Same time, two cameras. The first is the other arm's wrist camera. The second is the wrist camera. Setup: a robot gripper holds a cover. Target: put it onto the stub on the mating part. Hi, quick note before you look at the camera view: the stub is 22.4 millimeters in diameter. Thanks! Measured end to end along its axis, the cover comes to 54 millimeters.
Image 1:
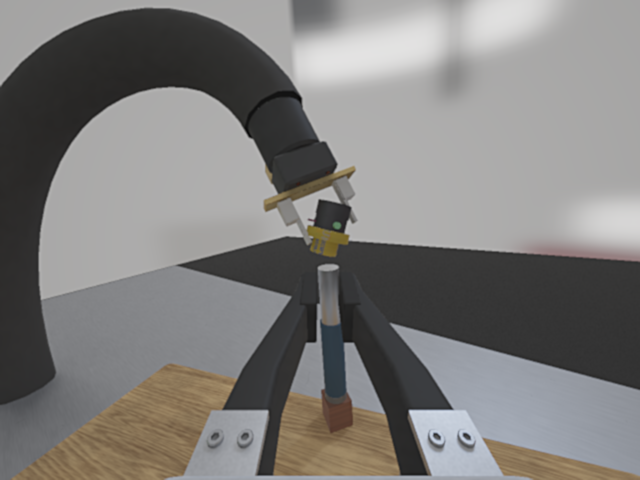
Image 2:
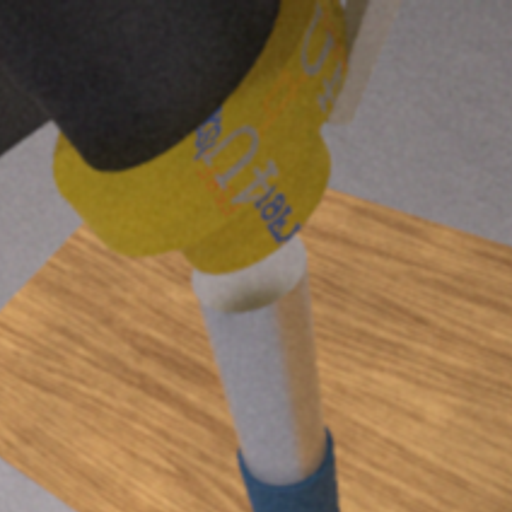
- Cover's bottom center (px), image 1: (323,253)
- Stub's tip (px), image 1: (328,267)
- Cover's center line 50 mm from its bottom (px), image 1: (334,207)
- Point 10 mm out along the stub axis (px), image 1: (327,258)
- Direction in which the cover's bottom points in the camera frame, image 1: [-0.23, 0.97, 0.08]
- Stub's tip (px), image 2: (247,267)
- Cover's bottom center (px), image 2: (253,205)
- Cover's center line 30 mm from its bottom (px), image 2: (154,41)
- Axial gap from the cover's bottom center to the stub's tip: 15.7 mm
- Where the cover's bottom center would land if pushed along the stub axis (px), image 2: (266,277)
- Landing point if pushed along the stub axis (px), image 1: (324,267)
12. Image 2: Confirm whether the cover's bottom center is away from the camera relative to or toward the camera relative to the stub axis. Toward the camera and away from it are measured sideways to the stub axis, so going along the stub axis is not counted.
Toward
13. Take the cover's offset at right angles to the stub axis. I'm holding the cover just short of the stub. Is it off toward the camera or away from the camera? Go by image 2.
It's off toward the camera.
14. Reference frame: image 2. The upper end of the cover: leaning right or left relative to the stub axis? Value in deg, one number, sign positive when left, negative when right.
18
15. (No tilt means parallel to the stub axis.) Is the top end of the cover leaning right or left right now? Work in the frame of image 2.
Left
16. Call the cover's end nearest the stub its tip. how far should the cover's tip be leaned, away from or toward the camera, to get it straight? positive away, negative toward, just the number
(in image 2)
+2°
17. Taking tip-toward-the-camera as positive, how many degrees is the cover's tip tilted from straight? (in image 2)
2 degrees
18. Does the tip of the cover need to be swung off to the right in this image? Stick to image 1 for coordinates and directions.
Yes.
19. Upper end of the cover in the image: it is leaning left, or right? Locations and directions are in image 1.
right
